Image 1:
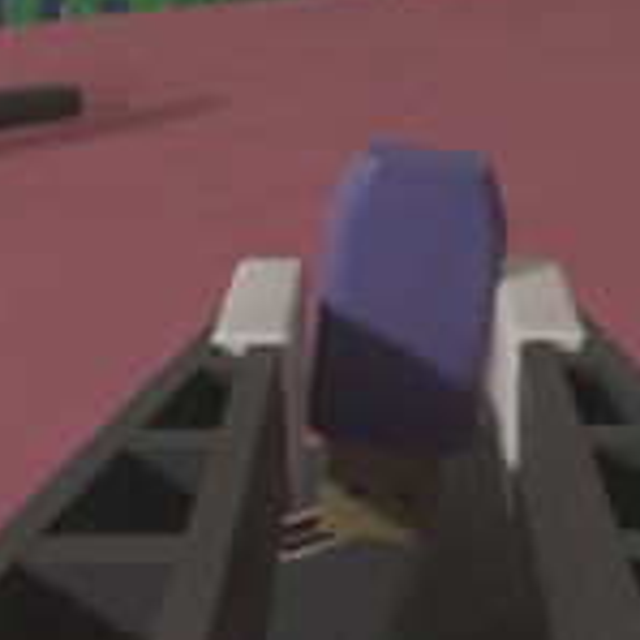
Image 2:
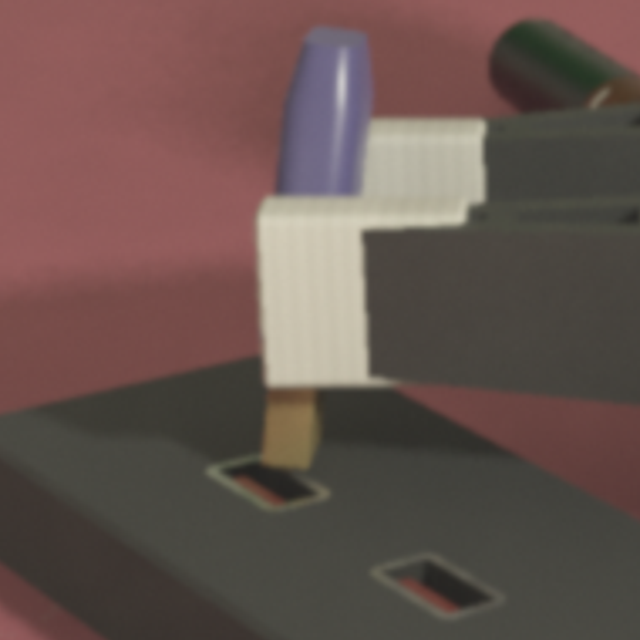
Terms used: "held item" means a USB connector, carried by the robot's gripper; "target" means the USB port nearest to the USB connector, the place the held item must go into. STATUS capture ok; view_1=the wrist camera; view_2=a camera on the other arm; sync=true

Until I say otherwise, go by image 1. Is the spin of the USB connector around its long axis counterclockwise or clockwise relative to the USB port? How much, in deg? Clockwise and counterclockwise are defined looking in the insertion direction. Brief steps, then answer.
Across its tip, its midline runs from (318, 519) to (432, 531)
Matched to the USB port, that would run from (326, 542) to (421, 508)
So it's rolled about 35° clockwise
Final answer: Clockwise, 35°
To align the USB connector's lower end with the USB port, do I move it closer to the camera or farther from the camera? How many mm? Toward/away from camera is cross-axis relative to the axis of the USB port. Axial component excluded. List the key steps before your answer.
Image 1: tip at (375, 525), USB port at (325, 525)
Image 2: tip at (291, 452), USB port at (267, 482)
Let g be the gap along the axis, d the offset away from image 1's camera, and s the offset to the right in image 1
s ≈ 5.3 mm
In image 1 it looks -0.1 mm out along the axis: 0.86 g + 0.51 d - 0.01 s = -0.1
In image 2 it looks 2.5 mm across the axis (right is positive): -0.99 d + 0.11 s = 2.5
Solving: g = 1.1 mm, d = -1.9 mm
Final answer: Farther, 1.9 mm
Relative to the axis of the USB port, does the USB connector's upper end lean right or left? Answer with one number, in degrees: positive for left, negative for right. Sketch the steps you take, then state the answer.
Tip at (375, 525)
30 mm back along its center line: (411, 271)
If it were straight, that would be at (377, 251)
The difference has a component of 32.6 px right
At about 10.04 px/mm, that's 32.6 / 10.04 = 3.2 mm
Its upper end leans asin(3.2 / 30) = 6° that way, so its tip points left
Final answer: -6
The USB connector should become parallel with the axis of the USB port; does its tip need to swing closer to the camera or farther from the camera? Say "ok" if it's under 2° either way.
Closer
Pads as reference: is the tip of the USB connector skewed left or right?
Left
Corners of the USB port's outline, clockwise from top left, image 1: (262, 533), (362, 498), (387, 518), (285, 555)
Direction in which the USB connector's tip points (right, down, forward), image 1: [-0.12, 0.95, 0.30]
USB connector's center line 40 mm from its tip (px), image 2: (333, 60)
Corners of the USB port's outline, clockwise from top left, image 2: (214, 470), (261, 458), (322, 495), (274, 507)
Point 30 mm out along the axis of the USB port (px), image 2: (247, 192)
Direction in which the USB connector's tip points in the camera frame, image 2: [-0.15, 0.97, 0.19]
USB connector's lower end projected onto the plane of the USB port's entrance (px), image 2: (291, 462)
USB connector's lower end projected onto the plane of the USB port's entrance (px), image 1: (375, 534)
